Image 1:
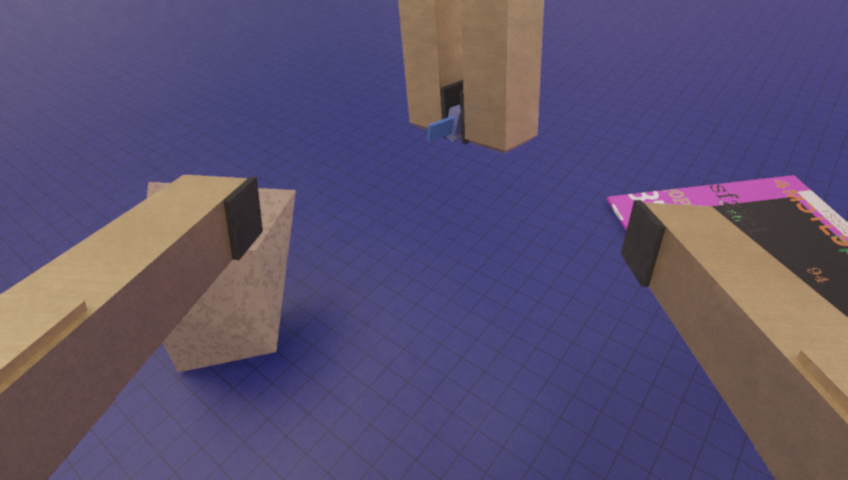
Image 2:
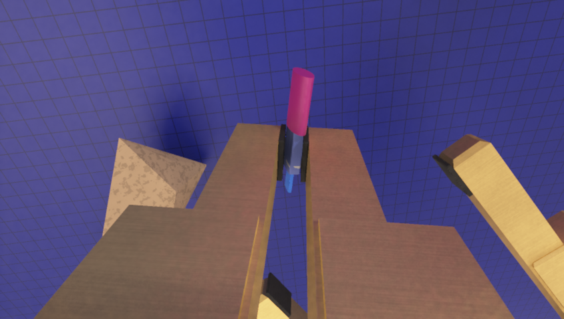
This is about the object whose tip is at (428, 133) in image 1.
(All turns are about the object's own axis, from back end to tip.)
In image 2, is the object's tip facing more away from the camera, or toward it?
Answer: Away

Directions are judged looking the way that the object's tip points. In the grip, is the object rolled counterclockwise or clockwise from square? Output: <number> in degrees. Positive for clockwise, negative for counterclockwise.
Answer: -16
